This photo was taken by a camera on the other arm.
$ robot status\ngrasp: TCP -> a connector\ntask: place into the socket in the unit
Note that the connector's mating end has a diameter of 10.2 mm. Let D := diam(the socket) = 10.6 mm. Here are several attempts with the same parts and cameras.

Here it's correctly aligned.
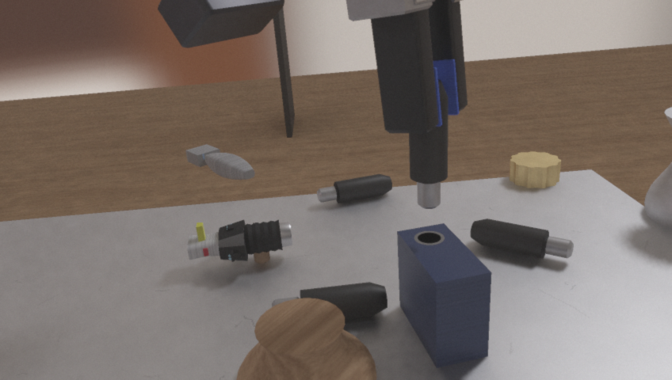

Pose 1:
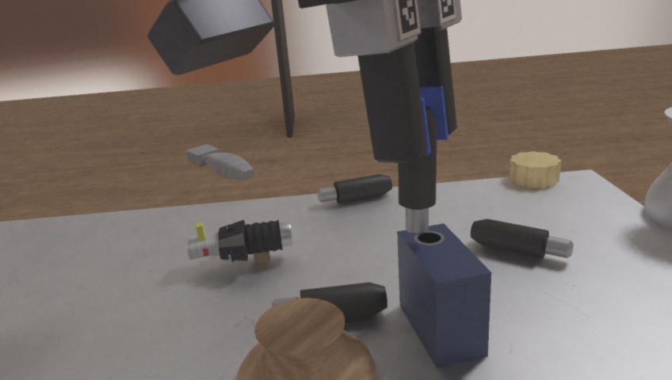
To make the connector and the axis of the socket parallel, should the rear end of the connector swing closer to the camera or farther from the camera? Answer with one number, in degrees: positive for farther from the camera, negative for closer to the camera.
-2
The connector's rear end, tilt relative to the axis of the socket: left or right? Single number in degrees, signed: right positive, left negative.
1
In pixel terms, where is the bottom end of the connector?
(417, 231)
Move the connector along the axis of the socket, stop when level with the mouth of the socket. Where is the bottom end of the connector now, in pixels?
(417, 242)
